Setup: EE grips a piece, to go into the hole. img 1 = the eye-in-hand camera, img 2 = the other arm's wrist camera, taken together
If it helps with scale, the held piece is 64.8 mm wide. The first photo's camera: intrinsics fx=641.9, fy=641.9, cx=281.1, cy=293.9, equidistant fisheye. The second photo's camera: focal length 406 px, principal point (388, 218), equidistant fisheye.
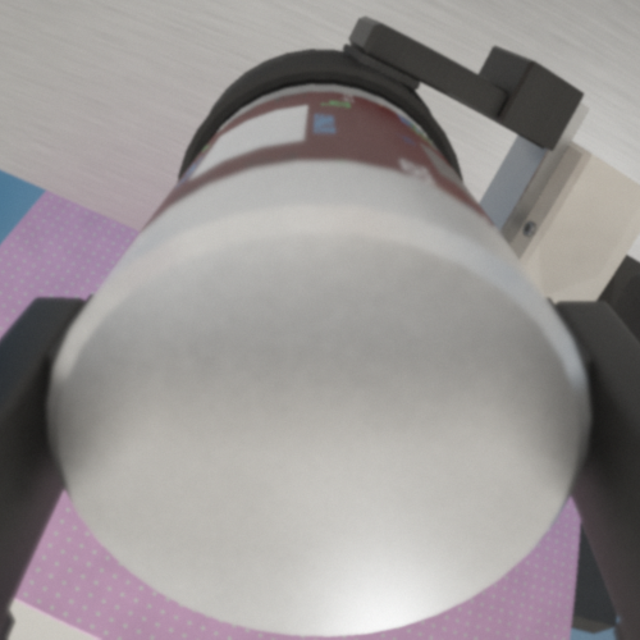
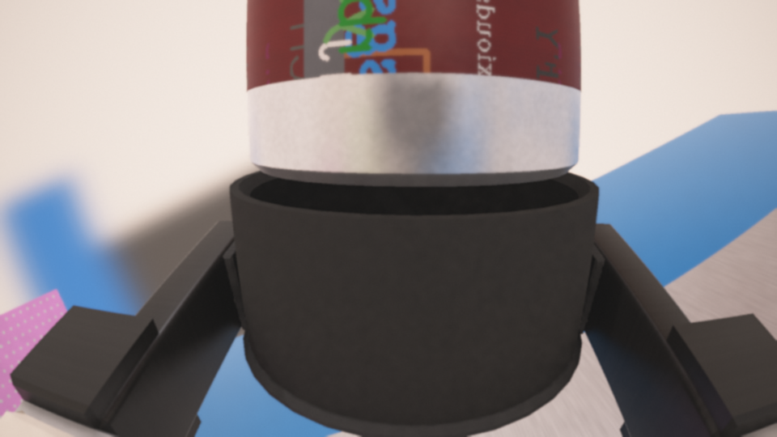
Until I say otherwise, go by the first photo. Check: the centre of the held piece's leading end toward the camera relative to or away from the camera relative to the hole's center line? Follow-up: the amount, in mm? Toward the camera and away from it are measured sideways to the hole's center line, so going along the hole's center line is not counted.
away, 0.1 mm

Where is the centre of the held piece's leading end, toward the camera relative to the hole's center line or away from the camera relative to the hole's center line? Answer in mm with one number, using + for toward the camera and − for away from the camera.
-0.1

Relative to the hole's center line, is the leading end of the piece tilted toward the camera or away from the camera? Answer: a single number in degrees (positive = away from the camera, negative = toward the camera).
0.0

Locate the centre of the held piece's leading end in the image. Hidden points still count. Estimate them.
(320, 215)

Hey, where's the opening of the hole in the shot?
(320, 211)

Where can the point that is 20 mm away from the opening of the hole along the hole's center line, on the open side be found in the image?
(320, 239)

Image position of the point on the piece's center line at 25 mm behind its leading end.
(320, 253)

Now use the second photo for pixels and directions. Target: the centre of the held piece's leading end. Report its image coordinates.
(414, 160)

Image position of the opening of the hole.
(414, 173)

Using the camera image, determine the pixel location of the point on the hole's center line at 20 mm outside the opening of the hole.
(414, 74)

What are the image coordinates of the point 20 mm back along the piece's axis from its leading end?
(413, 61)

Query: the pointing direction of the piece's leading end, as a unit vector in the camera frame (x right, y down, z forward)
[0.01, 0.97, 0.25]

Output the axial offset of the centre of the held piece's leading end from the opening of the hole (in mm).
2.7 mm

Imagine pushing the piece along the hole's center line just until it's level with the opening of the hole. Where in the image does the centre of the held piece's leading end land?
(414, 173)

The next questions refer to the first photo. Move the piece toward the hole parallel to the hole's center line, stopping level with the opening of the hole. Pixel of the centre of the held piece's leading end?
(320, 211)
